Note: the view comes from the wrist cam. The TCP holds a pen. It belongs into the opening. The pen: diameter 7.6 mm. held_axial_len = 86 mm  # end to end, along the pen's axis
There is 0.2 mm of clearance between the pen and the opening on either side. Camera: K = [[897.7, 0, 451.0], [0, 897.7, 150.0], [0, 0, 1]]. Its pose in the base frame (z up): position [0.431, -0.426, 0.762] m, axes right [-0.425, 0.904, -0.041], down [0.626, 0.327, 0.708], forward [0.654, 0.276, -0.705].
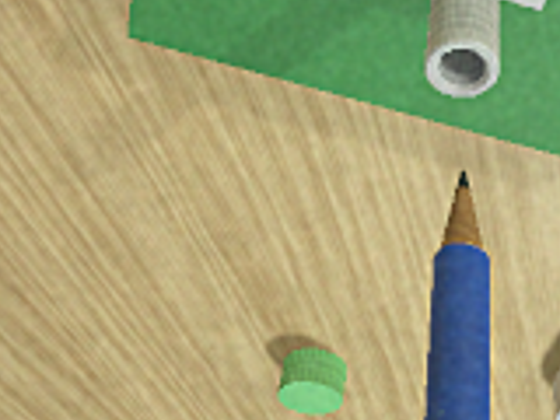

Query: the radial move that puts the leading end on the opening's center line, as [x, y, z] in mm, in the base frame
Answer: [0.7, -0.8, 0.0]
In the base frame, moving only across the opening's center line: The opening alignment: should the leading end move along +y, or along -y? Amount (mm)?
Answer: -y, 1 mm
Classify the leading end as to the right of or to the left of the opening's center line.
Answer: Right
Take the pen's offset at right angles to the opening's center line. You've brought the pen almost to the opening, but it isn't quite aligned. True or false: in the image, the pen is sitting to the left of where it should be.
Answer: False
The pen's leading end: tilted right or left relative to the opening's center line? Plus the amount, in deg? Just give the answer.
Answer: Left, 1°
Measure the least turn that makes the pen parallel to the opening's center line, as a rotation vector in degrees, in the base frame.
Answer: [0, 2, 0]
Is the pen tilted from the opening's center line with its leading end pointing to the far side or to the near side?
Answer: Far side
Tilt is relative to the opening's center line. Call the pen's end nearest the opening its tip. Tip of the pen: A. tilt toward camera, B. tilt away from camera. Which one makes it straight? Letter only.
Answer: A
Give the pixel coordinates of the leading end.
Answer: (463, 172)
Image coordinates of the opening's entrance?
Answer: (461, 70)
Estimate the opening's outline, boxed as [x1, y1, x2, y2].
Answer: [437, 51, 485, 88]
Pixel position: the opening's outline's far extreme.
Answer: (460, 88)
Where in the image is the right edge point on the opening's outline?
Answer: (485, 71)
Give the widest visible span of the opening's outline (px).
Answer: 48 px
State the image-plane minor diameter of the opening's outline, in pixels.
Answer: 37 px
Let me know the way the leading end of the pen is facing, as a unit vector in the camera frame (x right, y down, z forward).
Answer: [0.03, -0.69, 0.73]
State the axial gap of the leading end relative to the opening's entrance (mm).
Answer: 23 mm
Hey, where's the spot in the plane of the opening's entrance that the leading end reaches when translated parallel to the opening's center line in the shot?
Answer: (468, 69)
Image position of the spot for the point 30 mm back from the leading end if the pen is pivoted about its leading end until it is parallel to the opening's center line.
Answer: (455, 350)
